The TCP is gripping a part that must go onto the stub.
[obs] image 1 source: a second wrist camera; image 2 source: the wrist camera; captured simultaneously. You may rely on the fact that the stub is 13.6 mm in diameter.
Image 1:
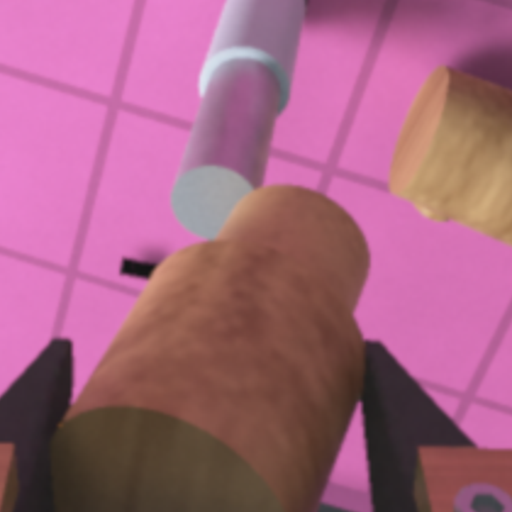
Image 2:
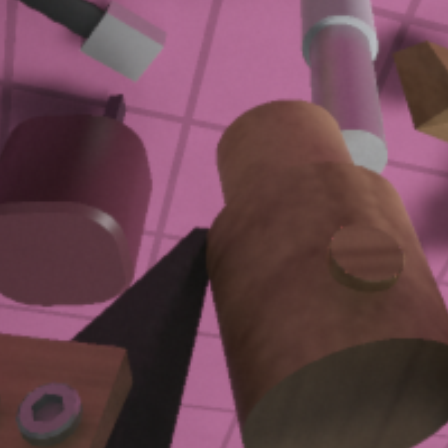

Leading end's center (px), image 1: [297, 247]
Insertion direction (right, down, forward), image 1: [0.16, -0.40, 0.90]
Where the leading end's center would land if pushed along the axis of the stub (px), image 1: [299, 236]
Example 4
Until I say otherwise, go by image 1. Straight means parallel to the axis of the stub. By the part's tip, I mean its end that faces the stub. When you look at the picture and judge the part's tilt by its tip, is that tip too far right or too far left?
The tip is too far right.
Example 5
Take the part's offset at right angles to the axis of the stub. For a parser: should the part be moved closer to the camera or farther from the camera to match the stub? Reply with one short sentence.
It should be moved closer to the camera.
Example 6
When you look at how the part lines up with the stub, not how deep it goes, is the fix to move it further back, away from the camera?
No
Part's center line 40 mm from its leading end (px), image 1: [200, 443]
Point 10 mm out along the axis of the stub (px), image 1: [203, 243]
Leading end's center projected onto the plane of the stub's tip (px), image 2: [279, 139]
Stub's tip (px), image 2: [350, 158]
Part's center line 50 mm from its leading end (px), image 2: [359, 407]
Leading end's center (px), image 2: [279, 149]
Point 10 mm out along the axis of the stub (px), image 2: [354, 196]
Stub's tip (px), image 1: [214, 203]
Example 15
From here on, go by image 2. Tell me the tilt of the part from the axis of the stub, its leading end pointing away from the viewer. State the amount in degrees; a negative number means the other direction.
-1.1
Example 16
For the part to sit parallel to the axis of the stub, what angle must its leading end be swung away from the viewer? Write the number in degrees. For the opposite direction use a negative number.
+1.1
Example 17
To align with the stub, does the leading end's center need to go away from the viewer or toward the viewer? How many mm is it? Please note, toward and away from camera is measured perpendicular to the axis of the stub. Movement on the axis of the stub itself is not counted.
Away, 5.4 mm
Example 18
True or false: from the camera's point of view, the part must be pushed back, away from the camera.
True
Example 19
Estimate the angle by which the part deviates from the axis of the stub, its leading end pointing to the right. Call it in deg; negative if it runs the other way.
-12.0
